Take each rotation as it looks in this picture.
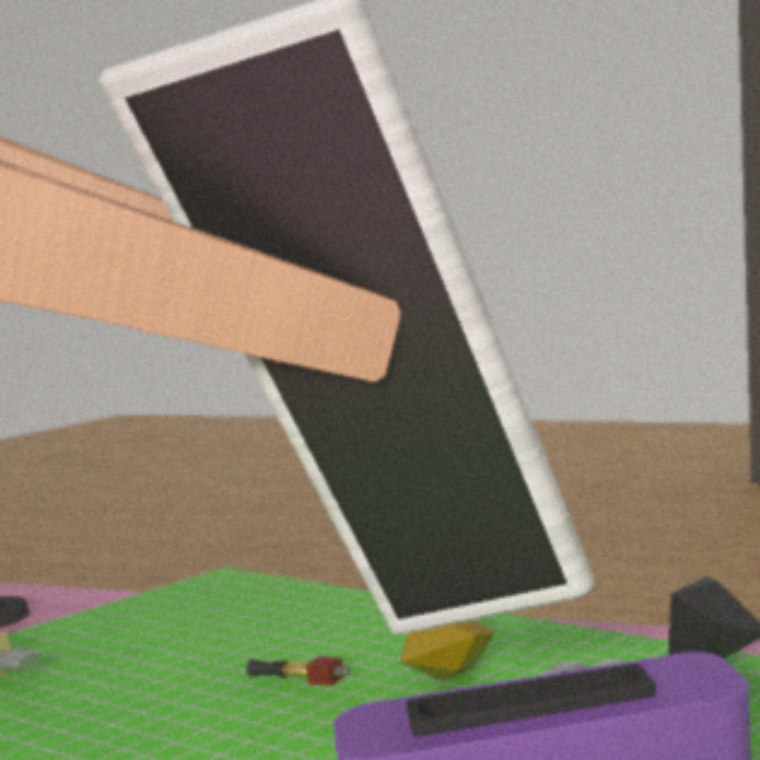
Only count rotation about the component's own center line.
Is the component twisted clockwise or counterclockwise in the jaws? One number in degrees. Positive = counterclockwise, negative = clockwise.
-25.2
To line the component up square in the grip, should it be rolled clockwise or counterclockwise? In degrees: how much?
counterclockwise, 25.2 degrees
